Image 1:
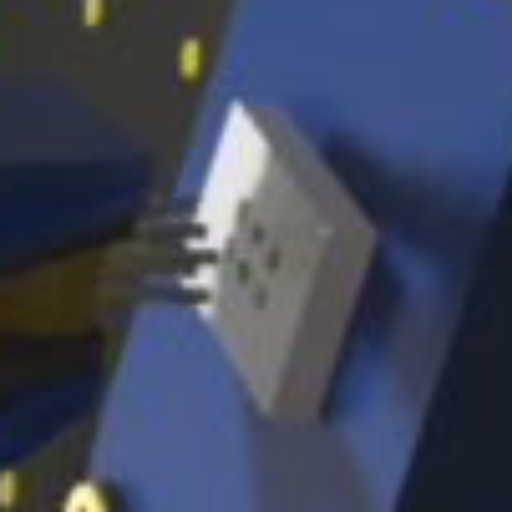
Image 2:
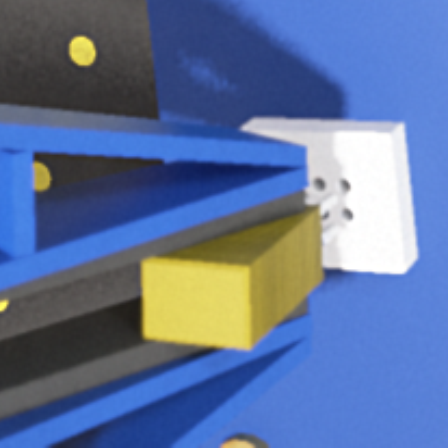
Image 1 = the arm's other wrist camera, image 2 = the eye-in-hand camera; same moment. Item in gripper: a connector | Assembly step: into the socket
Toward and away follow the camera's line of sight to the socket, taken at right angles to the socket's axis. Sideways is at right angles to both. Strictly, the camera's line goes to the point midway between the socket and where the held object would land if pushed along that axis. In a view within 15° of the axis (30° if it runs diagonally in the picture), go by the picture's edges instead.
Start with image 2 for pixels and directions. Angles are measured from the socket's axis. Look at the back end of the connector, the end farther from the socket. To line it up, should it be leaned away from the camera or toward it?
Away

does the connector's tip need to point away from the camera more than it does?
no
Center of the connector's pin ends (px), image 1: x=201, y=250
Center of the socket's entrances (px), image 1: x=249, y=253
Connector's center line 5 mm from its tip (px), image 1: x=120, y=246
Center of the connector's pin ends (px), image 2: x=304, y=212
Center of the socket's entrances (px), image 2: x=319, y=199
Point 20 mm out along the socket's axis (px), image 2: x=216, y=291
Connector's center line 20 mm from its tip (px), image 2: x=214, y=286
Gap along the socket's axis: 3.2 mm
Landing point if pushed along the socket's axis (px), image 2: x=319, y=198
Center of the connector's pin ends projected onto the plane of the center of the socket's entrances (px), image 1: x=249, y=254
